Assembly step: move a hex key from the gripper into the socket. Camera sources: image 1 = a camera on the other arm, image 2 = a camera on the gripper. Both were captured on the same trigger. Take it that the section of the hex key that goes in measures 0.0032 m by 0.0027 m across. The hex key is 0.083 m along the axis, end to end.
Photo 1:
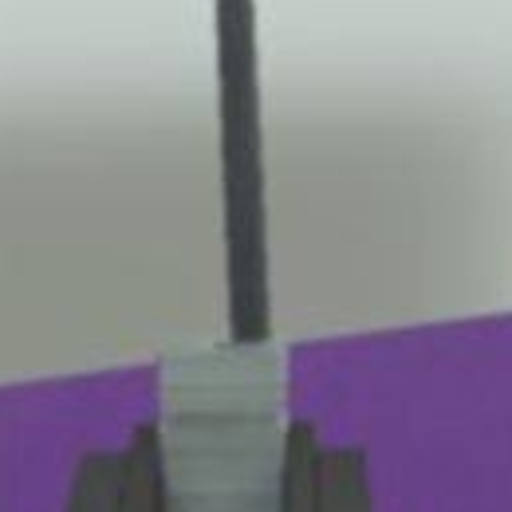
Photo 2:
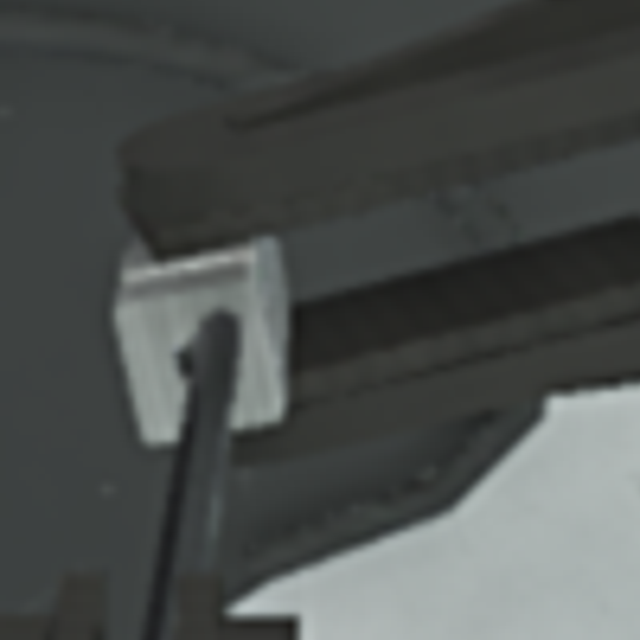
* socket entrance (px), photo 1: (223, 343)
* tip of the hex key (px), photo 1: (250, 341)
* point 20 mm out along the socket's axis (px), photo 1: (219, 88)
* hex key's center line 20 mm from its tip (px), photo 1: (238, 83)
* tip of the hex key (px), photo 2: (221, 328)
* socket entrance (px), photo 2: (199, 363)
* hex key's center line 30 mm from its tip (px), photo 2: (190, 525)
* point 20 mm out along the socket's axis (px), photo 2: (185, 478)
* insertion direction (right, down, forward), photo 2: [0.05, -0.30, 0.95]
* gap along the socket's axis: 0.4 mm
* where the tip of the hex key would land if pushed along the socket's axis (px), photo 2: (221, 326)
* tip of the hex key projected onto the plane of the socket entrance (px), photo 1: (250, 346)

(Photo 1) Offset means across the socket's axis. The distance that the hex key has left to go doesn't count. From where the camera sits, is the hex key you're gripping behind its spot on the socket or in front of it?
In front

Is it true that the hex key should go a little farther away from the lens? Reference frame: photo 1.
Yes

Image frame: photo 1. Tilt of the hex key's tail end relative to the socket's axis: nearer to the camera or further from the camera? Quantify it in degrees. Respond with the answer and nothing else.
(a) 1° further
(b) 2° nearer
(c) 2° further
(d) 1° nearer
c

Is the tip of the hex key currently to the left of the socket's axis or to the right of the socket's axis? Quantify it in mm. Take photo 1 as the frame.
right, 2.1 mm

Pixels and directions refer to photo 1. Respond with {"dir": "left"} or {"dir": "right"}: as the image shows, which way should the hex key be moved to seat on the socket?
{"dir": "left"}

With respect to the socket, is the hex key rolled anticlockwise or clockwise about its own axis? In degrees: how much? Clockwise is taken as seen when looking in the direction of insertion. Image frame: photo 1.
Hard to tell from this view: probably between 21° clockwise and 10° anticlockwise. A closer look or another angle would help.
